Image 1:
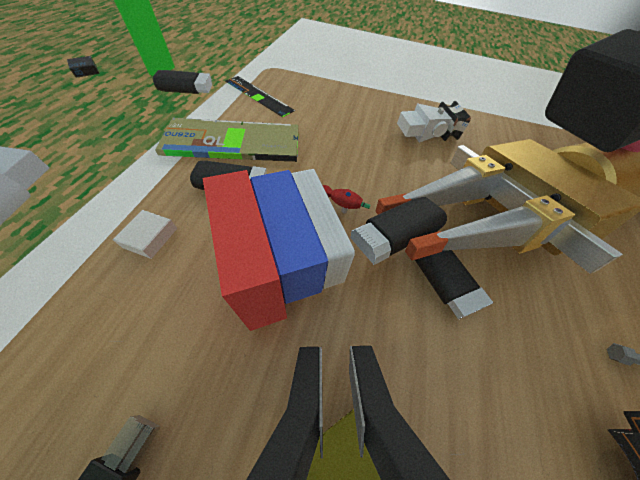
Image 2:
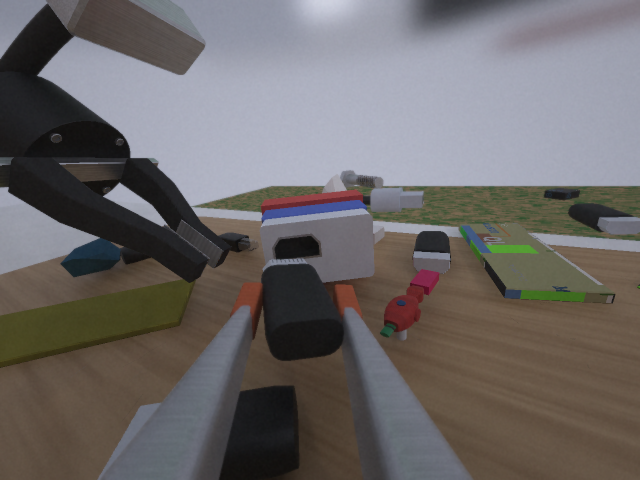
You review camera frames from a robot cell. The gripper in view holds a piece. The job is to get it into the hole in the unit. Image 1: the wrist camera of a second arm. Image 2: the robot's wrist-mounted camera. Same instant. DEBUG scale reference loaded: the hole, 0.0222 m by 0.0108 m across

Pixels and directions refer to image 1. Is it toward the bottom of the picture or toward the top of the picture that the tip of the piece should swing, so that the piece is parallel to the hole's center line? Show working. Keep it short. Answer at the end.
Tip at (362, 245)
50 mm back along its center line: (431, 212)
If it were straight, that would be at (440, 222)
The difference has a component of 12.3 px toward the top of the picture
At about 1.71 px/mm, that's 12.3 / 1.71 = 7.2 mm
Its back end leans asin(7.2 / 50) = 8° that way, so its tip points toward the bottom of the picture
=> up

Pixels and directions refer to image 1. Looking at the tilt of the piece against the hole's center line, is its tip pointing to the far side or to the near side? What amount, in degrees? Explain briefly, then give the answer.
Tip at (362, 245)
50 mm back along its center line: (431, 212)
If it were straight, that would be at (440, 222)
The difference has a component of 4.8 px to the far side
At about 1.21 px/mm, that's 4.8 / 1.21 = 4.0 mm
Its back end leans asin(4.0 / 50) = 5° that way, so its tip points to the near side
=> 5 degrees to the near side

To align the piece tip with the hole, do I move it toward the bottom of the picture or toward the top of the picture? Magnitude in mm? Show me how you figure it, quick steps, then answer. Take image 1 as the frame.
Tip at (362, 245), hole at (337, 238)
Gap along the axis ≈ 13.0 mm
Pushed straight in, it lands at (339, 251)
Its miss has a component of 13.8 px toward the bottom of the picture
Scale that way ≈ 1.96 px/mm
Offset = 13.8 / 1.96 = 7.0 mm
=> 7.0 mm up

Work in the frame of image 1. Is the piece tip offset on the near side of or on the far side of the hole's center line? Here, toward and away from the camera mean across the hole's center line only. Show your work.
Image 1: tip at (362, 245), hole at (337, 238)
Image 2: tip at (286, 269), hole at (296, 247)
Let g be the gap along the axis, d the offset away from image 1's camera, and s the offset downward in image 1
s ≈ 7.0 mm
In image 1 it looks 11.9 mm out along the axis: 0.95 g - 0.3 d + 0.01 s = 11.9
In image 2 it looks 10.0 mm out along the axis: 0.36 g + 0.75 d + 0.55 s = 10.0
Solving: g = 13.1 mm, d = 1.9 mm
=> far side

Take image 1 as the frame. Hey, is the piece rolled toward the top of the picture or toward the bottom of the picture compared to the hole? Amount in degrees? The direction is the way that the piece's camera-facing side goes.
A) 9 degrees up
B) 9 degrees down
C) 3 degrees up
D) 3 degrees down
A

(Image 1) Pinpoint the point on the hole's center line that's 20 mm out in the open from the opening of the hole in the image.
(372, 228)

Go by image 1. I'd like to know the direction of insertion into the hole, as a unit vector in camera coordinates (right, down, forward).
[-0.93, 0.26, -0.24]

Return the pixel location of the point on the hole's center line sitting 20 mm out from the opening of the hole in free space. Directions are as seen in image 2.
(296, 264)

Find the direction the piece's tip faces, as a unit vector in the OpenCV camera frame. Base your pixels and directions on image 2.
[-0.24, -0.31, 0.92]

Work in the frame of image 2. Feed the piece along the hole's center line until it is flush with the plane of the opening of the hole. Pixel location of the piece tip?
(287, 258)

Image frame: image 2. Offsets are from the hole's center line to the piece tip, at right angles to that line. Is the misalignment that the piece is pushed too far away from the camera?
Yes

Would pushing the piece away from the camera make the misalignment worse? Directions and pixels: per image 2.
Yes

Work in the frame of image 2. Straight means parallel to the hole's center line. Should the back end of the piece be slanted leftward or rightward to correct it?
It should be slanted leftward.

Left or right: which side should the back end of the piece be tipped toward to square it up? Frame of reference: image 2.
Left
